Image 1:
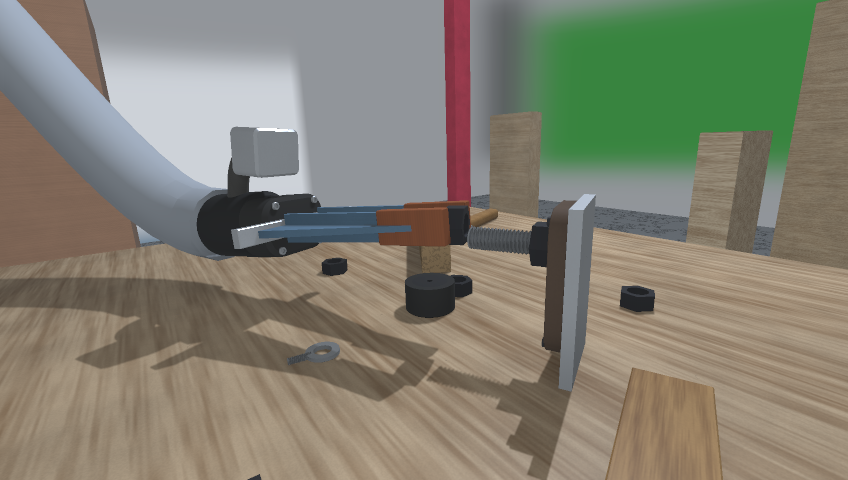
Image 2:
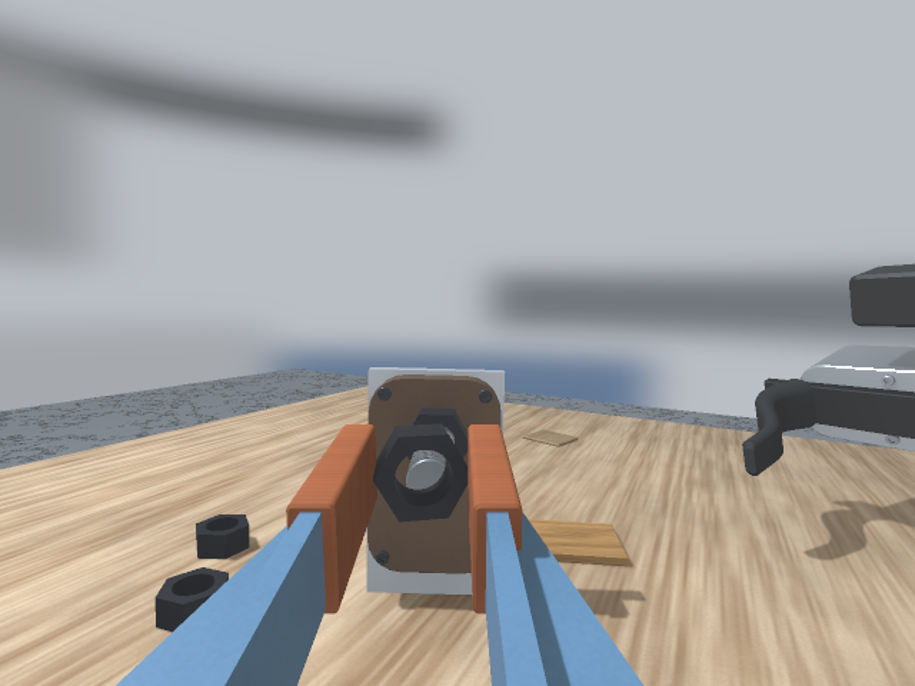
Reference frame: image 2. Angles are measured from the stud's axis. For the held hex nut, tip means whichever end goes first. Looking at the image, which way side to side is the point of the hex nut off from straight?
Left
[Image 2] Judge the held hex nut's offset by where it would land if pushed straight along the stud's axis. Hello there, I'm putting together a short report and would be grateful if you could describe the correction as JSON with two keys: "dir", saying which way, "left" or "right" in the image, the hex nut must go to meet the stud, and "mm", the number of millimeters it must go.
{"dir": "right", "mm": 3.4}
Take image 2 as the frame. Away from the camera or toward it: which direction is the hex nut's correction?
Away from the camera.
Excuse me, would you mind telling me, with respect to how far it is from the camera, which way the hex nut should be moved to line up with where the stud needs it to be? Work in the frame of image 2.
Farther from the camera
